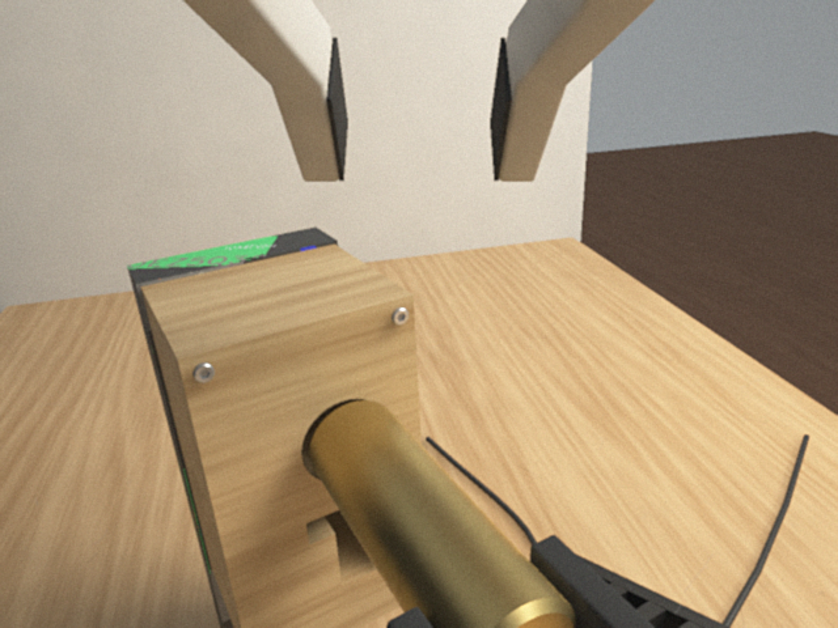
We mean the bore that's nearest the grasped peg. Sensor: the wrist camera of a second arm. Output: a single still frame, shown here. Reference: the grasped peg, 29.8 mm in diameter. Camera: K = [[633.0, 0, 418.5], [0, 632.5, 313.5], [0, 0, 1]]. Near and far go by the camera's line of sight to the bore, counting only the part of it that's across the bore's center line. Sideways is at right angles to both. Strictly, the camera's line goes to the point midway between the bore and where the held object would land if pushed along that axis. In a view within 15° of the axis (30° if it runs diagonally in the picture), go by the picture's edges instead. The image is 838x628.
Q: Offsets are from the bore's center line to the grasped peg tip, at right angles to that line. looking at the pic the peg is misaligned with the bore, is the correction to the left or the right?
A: to the left
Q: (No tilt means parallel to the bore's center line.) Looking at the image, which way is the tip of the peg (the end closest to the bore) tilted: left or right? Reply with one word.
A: right
